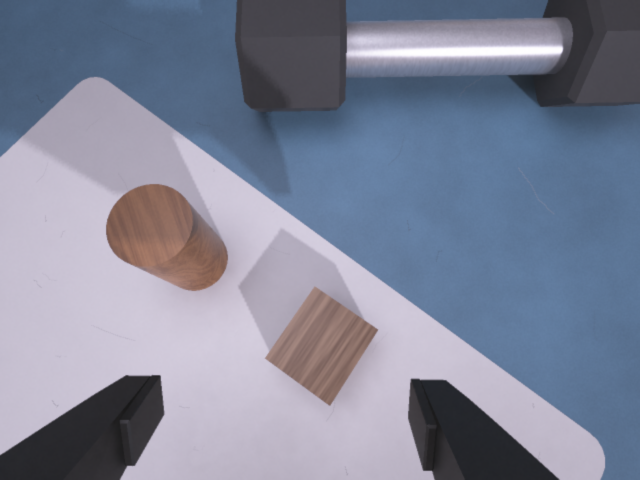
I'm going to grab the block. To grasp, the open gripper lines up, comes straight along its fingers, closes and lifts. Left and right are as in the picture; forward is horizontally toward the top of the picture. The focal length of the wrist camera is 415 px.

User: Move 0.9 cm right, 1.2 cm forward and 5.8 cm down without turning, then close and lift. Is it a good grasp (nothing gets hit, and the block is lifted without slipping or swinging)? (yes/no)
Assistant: yes

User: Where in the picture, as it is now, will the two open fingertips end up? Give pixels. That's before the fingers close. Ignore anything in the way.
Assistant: (241, 349) and (400, 351)

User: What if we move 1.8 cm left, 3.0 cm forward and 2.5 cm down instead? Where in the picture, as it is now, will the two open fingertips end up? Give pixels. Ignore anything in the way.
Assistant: (148, 295) and (337, 297)

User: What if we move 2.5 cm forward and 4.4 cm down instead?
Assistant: (212, 314) and (382, 317)
